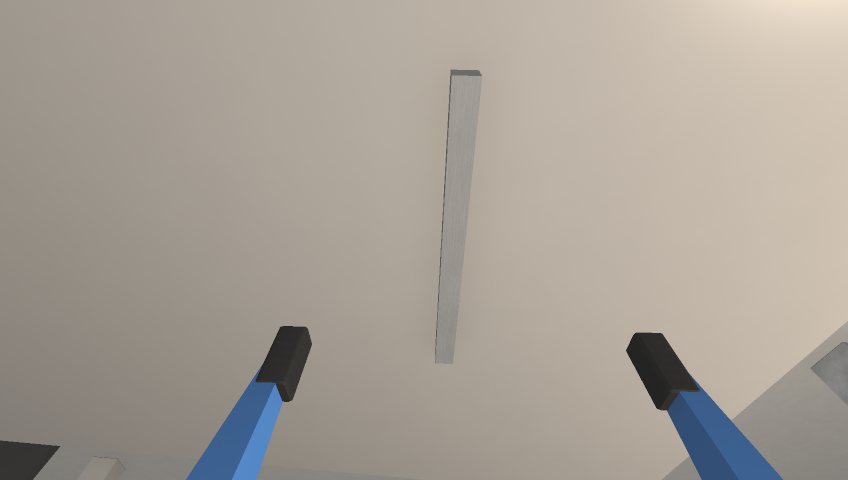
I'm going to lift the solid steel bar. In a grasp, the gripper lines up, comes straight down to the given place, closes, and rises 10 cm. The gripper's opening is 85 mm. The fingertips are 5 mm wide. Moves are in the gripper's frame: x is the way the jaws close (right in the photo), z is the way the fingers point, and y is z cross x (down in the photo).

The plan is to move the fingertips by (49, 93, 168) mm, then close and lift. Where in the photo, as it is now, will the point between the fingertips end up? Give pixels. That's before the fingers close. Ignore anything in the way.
(506, 250)

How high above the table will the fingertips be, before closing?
8 mm

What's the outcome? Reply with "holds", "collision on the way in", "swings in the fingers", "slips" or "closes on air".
collision on the way in

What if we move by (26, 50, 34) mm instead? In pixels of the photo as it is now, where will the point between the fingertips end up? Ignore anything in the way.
(516, 353)

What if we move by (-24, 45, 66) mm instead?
(403, 292)

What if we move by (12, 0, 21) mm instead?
(501, 287)
